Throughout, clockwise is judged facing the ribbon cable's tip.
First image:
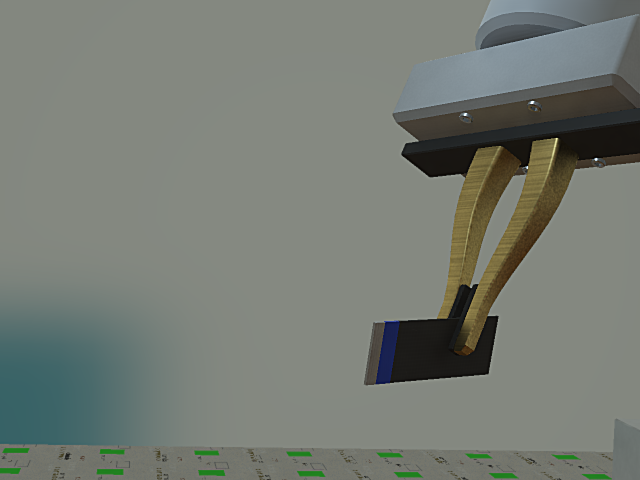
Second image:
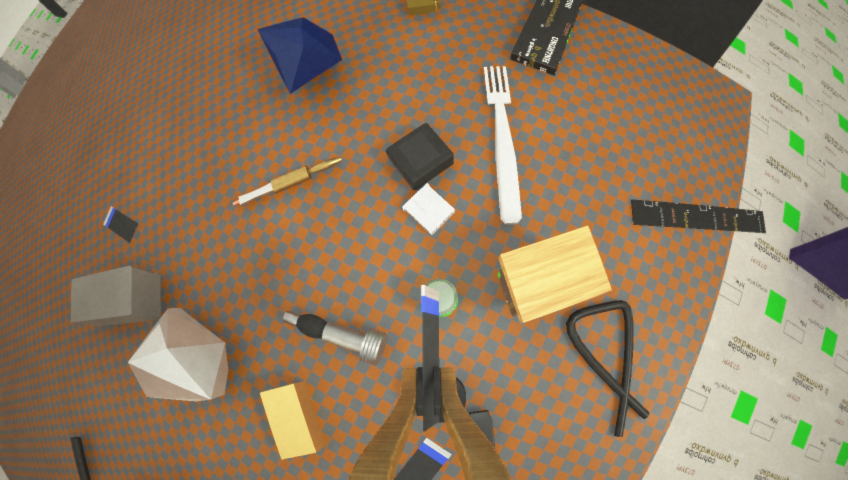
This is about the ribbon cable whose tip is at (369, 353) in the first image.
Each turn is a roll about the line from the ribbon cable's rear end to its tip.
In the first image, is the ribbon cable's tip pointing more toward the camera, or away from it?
Toward
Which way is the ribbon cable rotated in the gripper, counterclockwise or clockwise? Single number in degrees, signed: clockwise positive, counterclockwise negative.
+16
